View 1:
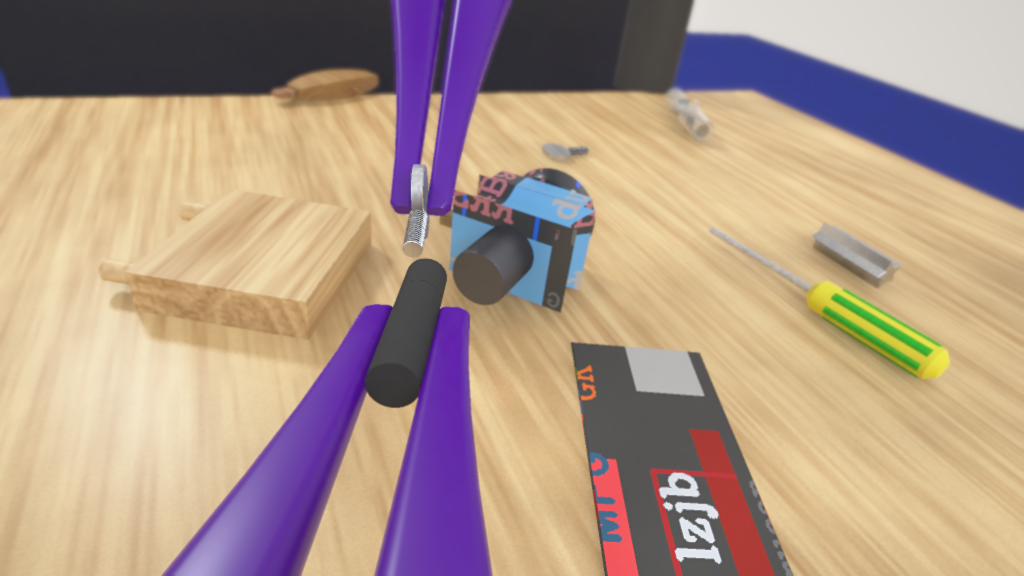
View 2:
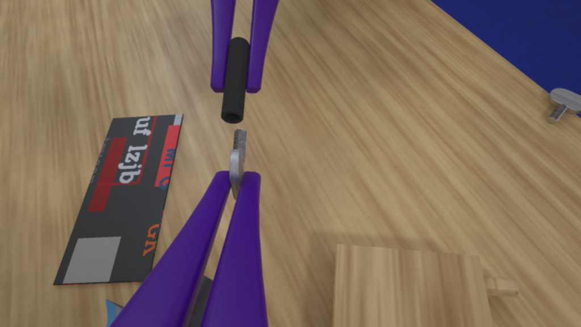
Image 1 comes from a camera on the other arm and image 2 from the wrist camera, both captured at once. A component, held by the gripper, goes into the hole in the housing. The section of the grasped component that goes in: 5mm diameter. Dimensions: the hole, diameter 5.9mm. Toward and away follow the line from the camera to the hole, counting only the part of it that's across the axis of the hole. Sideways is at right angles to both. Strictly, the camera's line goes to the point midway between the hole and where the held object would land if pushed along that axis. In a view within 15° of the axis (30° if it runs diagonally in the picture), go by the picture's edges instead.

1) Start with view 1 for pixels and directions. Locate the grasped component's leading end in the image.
(412, 249)
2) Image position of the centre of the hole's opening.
(426, 276)
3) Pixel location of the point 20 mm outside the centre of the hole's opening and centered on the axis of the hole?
(437, 242)
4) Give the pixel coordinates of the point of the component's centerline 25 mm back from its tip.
(422, 195)
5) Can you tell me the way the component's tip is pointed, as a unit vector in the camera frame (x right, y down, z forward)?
[0.03, 0.64, -0.77]
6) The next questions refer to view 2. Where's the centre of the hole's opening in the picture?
(232, 118)
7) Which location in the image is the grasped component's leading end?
(240, 132)
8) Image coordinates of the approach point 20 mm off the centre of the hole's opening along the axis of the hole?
(227, 160)
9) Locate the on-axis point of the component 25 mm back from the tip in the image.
(236, 183)
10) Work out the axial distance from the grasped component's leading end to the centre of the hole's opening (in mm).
8.5 mm
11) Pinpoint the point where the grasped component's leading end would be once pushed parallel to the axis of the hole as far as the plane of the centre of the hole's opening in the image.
(242, 114)
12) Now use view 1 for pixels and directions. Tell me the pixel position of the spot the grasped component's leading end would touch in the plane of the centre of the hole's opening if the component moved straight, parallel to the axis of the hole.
(406, 264)
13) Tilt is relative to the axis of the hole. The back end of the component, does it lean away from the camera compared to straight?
No
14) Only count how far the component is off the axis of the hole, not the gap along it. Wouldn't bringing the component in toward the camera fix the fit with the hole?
No
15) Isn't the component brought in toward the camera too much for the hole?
Yes
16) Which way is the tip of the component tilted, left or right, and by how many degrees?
Right, 6 degrees
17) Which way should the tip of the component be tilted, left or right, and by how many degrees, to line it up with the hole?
Left, 6 degrees
